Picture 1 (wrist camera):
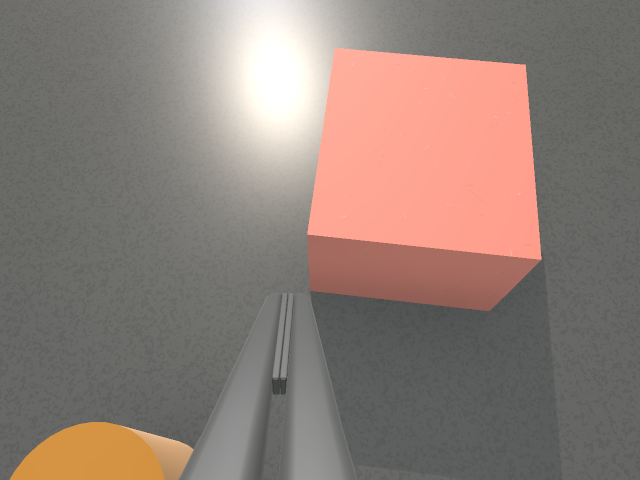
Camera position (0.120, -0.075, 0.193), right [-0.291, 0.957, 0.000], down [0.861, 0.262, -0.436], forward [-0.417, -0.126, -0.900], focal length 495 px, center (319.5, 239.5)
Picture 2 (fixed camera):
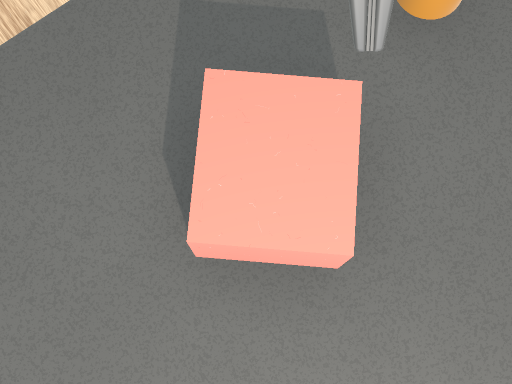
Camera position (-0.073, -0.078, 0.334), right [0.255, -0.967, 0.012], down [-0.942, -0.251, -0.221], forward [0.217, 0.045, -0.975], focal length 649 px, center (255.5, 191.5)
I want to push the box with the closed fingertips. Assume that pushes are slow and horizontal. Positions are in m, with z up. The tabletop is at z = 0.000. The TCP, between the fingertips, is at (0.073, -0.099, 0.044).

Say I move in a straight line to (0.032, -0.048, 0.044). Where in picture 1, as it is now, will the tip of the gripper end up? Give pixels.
(471, 231)

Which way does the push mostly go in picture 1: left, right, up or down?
right

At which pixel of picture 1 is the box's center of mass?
(413, 182)

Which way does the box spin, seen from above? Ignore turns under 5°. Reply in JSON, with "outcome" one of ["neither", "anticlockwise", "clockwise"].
{"outcome": "anticlockwise"}

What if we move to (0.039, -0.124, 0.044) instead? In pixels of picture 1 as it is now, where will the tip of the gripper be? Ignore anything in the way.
(252, 191)

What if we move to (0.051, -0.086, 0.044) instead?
(347, 249)

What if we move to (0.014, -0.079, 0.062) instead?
(401, 134)
